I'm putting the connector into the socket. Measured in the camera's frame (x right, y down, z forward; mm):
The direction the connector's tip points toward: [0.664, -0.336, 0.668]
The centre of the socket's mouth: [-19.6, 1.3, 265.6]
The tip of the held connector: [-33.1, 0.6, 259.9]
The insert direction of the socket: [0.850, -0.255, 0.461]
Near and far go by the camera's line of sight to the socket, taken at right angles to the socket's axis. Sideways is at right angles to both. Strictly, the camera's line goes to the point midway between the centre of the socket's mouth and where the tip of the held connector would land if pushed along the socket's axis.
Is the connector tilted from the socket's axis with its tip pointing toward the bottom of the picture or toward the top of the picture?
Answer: Up
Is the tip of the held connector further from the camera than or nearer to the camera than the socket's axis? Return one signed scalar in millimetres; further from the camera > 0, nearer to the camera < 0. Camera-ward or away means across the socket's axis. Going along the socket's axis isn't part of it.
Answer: 0.9
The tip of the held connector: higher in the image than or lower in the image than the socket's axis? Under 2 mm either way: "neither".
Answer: Higher
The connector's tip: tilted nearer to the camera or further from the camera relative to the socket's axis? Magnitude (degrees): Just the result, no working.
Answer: Further, 15.1 degrees
